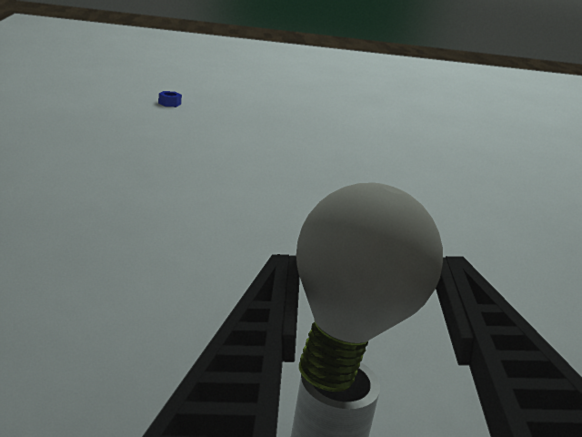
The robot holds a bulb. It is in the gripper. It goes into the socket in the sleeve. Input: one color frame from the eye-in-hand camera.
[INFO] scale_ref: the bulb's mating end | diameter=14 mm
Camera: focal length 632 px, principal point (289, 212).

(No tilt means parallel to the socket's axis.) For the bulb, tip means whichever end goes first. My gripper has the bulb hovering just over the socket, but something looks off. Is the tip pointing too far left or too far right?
Too far left.
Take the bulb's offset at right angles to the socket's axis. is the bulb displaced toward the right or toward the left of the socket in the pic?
toward the left
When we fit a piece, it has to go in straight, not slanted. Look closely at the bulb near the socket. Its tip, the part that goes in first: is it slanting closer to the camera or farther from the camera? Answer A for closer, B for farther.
A
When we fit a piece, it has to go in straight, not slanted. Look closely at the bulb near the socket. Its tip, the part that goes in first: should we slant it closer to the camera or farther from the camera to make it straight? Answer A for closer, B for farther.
B
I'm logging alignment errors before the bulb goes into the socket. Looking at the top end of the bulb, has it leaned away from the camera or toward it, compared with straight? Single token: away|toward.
away
